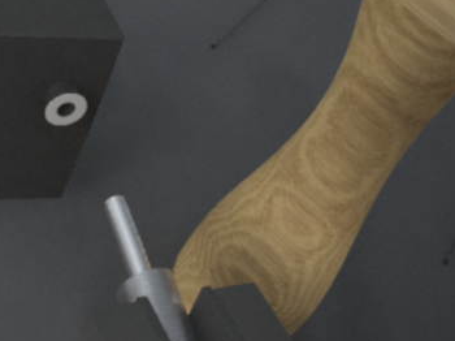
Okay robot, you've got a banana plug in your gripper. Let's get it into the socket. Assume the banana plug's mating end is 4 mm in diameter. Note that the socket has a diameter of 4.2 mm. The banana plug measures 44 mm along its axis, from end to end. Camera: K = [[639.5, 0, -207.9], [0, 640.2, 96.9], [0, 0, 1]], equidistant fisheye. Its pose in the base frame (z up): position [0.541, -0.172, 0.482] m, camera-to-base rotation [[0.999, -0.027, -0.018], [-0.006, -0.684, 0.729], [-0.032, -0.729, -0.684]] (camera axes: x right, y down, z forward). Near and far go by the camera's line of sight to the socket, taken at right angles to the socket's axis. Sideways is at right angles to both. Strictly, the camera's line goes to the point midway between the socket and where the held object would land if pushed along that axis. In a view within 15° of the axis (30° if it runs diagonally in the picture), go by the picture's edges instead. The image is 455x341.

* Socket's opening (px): (66, 109)
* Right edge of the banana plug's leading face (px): (120, 197)
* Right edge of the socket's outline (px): (75, 105)
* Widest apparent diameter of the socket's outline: 20 px
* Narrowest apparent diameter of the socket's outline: 14 px
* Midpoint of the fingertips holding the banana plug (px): (156, 327)
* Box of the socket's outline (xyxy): [56, 102, 75, 116]
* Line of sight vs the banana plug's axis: 58 deg
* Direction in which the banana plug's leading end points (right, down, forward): [0.00, -0.68, 0.74]
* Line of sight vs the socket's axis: 48 deg
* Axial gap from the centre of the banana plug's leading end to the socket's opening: 24.9 mm
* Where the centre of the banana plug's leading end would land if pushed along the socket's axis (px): (79, 103)
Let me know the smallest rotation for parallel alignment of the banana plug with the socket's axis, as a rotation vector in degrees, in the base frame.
[1, 0, -3]
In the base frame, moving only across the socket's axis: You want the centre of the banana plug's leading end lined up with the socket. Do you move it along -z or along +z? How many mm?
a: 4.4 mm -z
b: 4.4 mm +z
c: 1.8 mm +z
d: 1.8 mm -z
d
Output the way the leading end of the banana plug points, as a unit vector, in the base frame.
[0.01, 1.00, -0.01]
